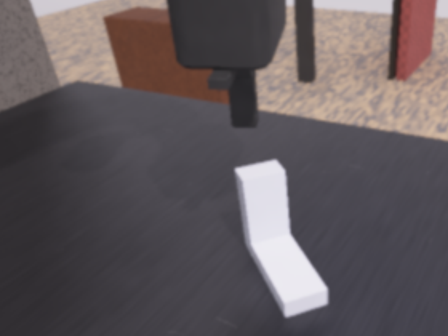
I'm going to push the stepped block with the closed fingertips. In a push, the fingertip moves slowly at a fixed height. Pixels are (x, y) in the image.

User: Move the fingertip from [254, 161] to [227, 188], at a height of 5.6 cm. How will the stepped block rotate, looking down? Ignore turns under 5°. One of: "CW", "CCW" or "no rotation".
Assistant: CCW
